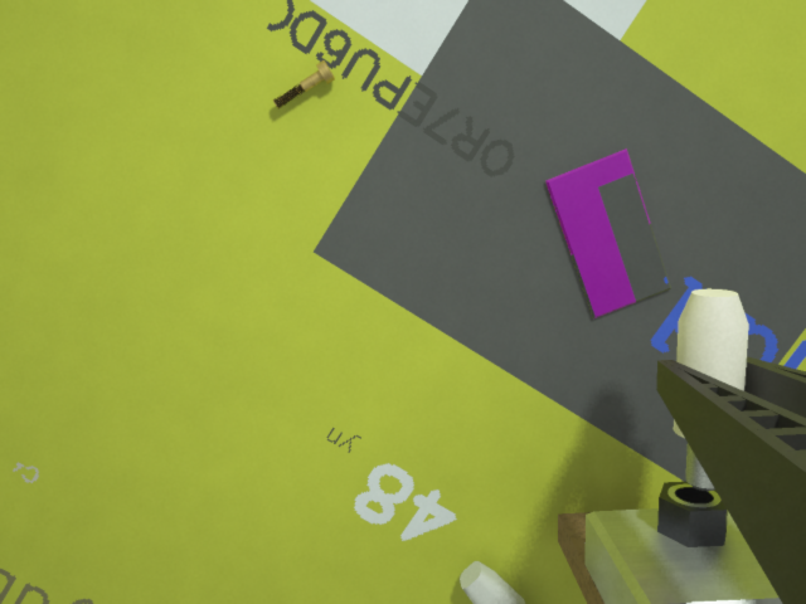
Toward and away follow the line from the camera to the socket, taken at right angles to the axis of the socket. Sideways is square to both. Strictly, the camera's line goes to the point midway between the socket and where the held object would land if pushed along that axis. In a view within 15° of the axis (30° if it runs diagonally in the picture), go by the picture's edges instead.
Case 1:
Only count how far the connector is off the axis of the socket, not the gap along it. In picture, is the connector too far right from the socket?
Yes
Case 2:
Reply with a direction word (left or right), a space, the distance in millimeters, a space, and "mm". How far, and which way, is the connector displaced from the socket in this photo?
right 2.0 mm
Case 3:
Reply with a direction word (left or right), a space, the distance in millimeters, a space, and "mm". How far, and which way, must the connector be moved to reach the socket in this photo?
left 2.0 mm
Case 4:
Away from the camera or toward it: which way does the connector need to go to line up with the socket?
toward
